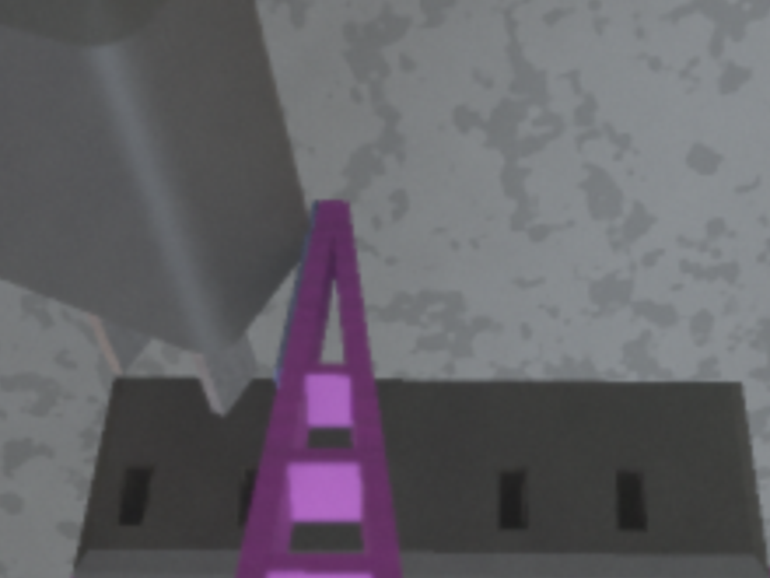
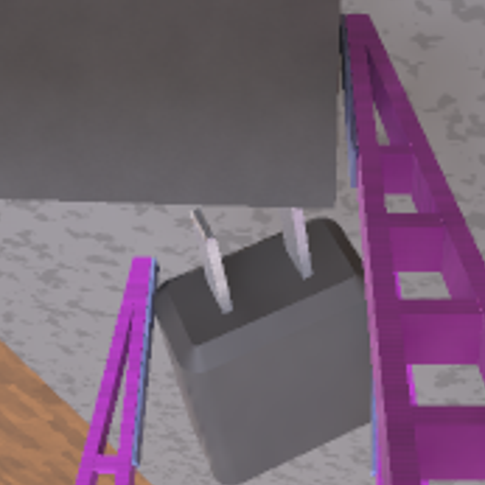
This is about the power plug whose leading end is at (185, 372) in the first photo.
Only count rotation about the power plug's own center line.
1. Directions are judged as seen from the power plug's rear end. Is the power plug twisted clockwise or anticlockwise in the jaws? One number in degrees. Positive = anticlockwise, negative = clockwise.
-27

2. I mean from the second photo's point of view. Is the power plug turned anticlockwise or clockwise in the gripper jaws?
Anticlockwise

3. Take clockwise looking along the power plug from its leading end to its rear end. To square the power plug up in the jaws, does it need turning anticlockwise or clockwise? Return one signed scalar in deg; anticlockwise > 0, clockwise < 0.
-27

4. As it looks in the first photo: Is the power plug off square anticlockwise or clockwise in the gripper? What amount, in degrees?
Clockwise, 27°
